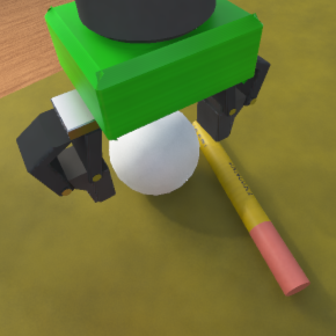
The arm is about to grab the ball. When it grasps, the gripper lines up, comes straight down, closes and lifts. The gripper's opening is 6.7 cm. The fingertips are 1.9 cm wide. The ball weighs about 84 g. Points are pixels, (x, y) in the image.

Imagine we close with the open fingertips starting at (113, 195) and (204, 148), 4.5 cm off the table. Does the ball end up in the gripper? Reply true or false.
false
